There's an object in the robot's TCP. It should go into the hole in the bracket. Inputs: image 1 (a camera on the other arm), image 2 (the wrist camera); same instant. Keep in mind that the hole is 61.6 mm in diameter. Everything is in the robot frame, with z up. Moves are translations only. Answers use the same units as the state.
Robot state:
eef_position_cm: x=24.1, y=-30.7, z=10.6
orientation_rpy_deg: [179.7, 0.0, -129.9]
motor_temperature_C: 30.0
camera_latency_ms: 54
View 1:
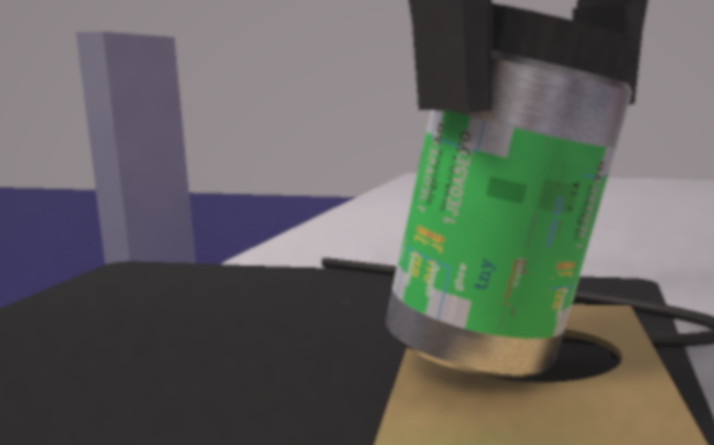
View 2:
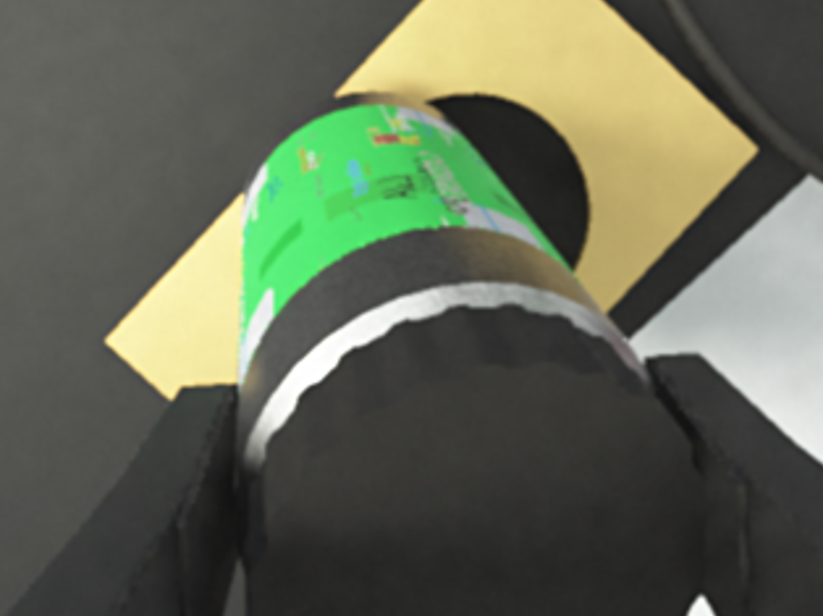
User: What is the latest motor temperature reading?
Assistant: 30.0 C
